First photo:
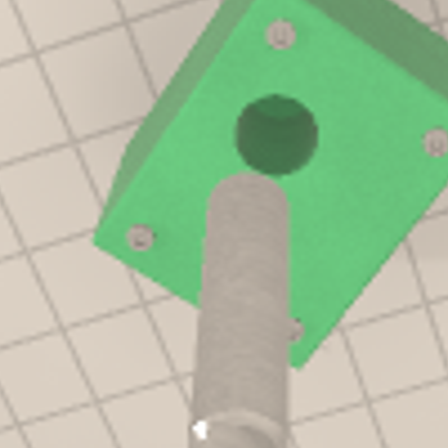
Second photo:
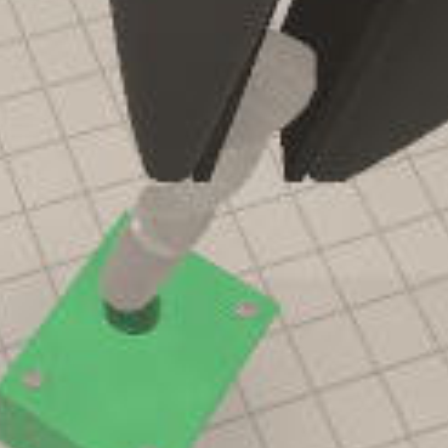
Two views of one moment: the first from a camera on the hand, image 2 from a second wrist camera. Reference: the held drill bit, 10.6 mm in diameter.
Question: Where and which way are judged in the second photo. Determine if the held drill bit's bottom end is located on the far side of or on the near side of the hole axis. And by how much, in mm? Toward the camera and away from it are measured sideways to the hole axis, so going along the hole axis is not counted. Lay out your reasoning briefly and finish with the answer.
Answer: The second photo: leading end at (127, 284), hole at (133, 306)
The first photo: leading end at (248, 203), hole at (276, 136)
Let g be the gap along the axis, d the offset away from the second photo's camera, and s the offset to the right in the second photo
s ≈ -2.3 mm
In the second photo it looks 3.7 mm out along the axis: 0.37 g + 0.93 d + 0.01 s = 3.7
In the first photo it looks 8.9 mm out along the axis: 0.32 g - 0.92 d + 0.2 s = 8.9
Solving: g = 19.0 mm, d = -3.6 mm
=> near side, 3.6 mm
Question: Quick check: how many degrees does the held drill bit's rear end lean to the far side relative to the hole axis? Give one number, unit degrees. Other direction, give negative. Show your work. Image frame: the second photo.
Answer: If it were straight, the held drill bit would be seen about 23° from end-on
It's seen about 13° from end-on
Its rear end leans 23 - 13 = 10° to the near side, so its leading end points to the far side
=> -10
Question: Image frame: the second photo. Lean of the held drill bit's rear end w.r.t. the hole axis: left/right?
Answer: right
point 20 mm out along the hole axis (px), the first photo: (272, 186)
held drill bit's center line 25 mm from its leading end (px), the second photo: (145, 254)
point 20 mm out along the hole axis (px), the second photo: (144, 268)
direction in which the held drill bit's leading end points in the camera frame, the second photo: [-0.02, 0.24, 0.97]
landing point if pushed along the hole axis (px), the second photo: (117, 319)
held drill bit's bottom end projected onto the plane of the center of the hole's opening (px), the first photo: (254, 154)
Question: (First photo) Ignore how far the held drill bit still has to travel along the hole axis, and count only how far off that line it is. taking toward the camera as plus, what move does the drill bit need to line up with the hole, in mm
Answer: +3.0 mm
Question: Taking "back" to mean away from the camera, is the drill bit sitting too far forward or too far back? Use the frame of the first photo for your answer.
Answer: too far back
